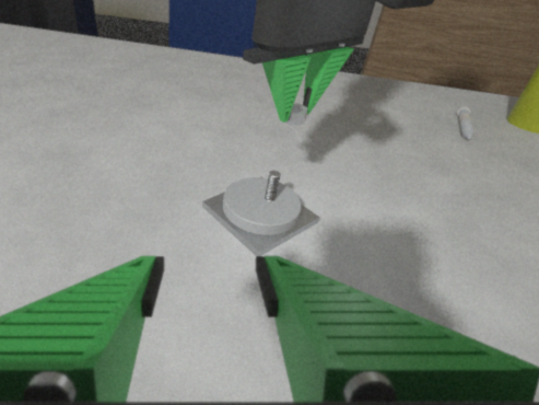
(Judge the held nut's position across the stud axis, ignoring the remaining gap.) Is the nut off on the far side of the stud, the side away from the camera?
Yes

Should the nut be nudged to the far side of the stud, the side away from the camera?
No

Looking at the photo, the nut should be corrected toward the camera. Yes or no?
Yes

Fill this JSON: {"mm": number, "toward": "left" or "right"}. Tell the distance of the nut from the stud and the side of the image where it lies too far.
{"mm": 6.2, "toward": "right"}

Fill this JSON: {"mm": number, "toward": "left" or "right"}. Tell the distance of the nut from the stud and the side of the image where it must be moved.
{"mm": 6.2, "toward": "left"}

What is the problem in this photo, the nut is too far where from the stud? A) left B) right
B

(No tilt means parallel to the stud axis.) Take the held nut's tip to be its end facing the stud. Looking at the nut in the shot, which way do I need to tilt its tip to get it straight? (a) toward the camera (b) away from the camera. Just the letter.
a

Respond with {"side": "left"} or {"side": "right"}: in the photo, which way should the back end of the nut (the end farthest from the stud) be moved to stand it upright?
{"side": "right"}

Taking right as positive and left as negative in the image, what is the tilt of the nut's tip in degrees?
8°
